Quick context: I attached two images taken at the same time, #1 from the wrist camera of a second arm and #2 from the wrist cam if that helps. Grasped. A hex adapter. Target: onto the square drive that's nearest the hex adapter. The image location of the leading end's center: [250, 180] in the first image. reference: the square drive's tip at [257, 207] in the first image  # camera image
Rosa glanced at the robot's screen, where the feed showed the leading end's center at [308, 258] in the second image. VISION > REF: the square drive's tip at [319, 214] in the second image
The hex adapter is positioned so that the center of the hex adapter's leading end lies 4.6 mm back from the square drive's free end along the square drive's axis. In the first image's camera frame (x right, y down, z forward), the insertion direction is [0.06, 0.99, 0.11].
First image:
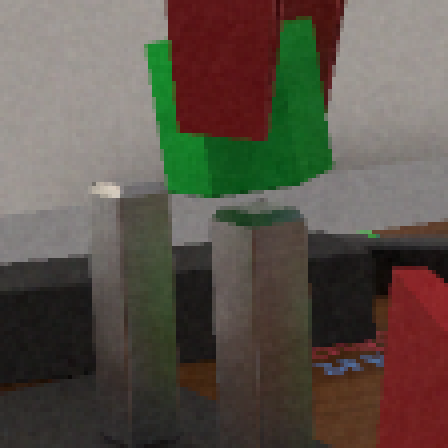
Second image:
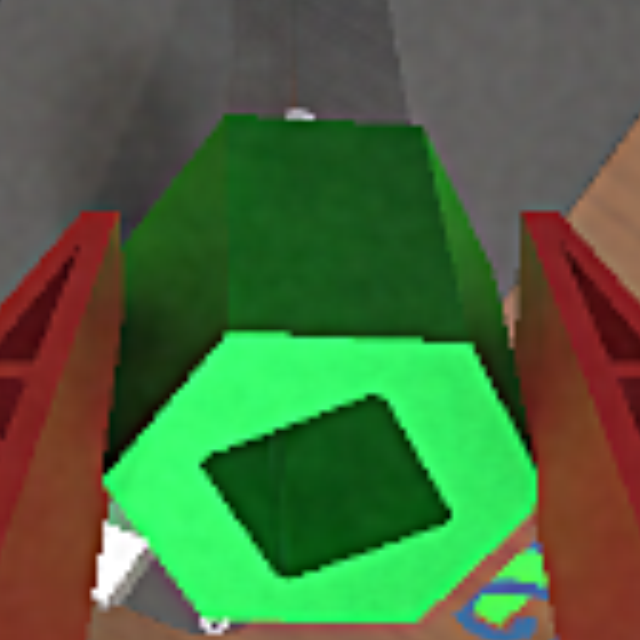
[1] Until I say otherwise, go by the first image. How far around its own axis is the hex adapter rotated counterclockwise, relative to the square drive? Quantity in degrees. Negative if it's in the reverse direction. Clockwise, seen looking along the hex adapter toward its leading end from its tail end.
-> -34

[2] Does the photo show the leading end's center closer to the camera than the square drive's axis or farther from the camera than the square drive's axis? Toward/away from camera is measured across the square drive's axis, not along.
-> Farther

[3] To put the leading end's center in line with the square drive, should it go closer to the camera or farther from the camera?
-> Closer

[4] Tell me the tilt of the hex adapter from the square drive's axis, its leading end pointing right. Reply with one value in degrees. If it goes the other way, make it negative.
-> 6

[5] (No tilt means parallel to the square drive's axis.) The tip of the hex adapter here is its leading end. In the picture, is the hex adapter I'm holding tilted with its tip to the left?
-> No
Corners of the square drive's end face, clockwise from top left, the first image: [216, 207], [262, 199], [299, 207], [252, 215]
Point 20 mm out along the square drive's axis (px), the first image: [253, 95]
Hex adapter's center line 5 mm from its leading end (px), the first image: [246, 153]
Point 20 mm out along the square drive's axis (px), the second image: [327, 344]
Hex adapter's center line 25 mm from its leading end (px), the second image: [326, 471]
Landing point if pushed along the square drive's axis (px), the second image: [306, 230]
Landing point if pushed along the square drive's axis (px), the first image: [251, 206]

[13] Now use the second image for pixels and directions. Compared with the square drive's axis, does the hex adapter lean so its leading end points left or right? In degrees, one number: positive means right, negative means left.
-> -1
